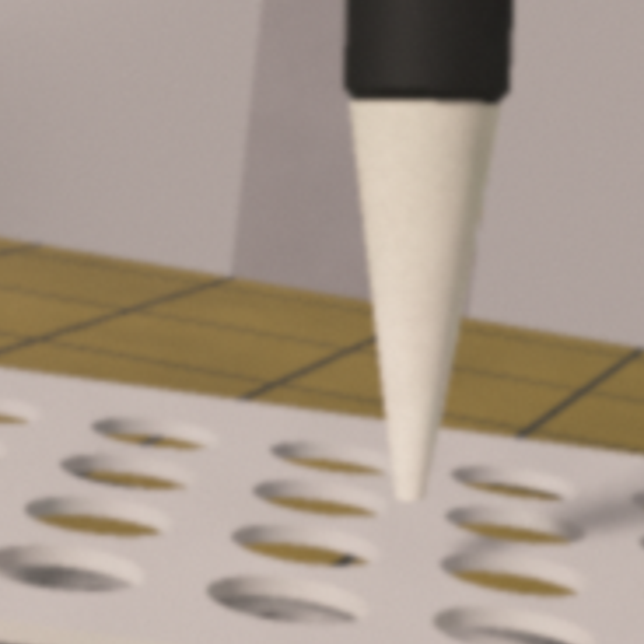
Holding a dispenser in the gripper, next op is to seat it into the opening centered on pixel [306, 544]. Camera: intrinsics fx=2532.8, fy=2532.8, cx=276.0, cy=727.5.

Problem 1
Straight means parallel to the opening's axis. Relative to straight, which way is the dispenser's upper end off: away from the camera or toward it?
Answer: Its upper end is off away from the camera.
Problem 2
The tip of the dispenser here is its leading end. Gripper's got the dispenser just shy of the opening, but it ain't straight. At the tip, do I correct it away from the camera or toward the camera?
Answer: Away
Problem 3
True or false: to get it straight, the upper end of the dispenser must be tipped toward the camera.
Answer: True
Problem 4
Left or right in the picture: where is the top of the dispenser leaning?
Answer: Left
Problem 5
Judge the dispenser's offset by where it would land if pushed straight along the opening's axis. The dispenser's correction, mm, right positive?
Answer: -8 mm
